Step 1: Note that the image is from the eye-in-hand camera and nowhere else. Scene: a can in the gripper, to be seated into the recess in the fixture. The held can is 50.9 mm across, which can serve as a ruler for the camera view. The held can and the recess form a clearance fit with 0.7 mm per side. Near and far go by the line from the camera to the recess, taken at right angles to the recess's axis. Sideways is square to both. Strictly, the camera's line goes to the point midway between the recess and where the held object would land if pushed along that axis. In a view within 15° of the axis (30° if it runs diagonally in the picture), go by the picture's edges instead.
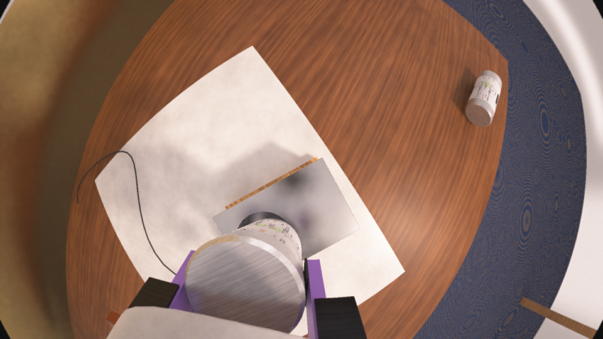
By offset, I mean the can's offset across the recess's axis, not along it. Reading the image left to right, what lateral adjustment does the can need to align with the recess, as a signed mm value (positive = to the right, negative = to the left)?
-7.3 mm

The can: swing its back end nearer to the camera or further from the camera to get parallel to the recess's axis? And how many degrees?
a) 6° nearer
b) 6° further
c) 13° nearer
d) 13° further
b

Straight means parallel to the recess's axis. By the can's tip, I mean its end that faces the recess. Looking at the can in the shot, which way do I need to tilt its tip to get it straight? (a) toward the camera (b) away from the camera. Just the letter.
a

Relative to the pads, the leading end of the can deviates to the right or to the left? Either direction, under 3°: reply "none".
none

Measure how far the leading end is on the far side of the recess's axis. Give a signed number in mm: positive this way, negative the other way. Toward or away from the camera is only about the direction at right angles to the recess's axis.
1.1
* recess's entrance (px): [264, 240]
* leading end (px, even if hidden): [270, 247]
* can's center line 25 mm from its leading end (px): [266, 254]
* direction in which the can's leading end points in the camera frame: [-0.02, 0.16, 0.99]
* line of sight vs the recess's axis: 19°
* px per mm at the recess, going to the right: 1.1

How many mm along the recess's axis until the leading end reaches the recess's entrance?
Can't tell exactly from this far: roughly 0 to 17 mm. A closer look would help.
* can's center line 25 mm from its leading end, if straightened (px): [267, 258]
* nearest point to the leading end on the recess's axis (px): [263, 243]
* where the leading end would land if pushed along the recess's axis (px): [271, 244]
